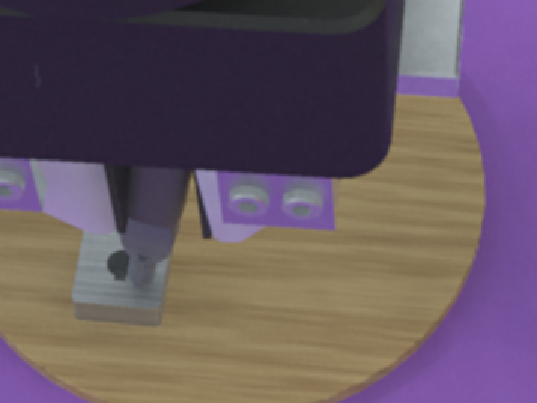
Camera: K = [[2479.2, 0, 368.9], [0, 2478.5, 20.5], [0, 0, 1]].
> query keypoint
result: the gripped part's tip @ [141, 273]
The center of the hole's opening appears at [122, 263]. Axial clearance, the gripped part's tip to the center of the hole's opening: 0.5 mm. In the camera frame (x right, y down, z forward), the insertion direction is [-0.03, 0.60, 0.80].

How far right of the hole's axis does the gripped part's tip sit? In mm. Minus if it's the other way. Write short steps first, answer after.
Lower end at [141, 273], hole at [122, 263]
Gap along the axis ≈ 0.5 mm
Pushed straight in, it lands at [141, 275]
Its miss has a component of 18.0 px right
Scale that way ≈ 5.84 px/mm
Offset = 18.0 / 5.84 = 3.1 mm
Final answer: 3.1
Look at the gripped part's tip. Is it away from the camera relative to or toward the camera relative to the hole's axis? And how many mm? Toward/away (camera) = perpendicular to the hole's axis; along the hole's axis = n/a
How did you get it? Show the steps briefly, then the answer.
Lower end at [141, 273], hole at [122, 263]
Gap along the axis ≈ 0.5 mm
Pushed straight in, it lands at [141, 275]
Its miss has a component of 14.2 px toward the camera
Scale that way ≈ 4.98 px/mm
Offset = 14.2 / 4.98 = 2.9 mm
Final answer: 2.9 mm toward
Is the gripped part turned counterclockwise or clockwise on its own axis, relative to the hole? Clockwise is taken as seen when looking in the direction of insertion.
clockwise
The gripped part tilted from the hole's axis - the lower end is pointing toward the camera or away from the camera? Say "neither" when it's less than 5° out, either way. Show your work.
Lower end at [141, 273]
20 mm back along its center line: [154, 206]
If it were straight, that would be at [136, 211]
The difference has a component of 3.9 px away from the camera
At about 5.09 px/mm, that's 3.9 / 5.09 = 0.8 mm
Its back end leans asin(0.8 / 20) = 2° that way, so its lower end points toward the camera
Final answer: neither
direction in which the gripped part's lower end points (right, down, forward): [-0.18, 0.64, 0.75]
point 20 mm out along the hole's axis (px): [116, 200]
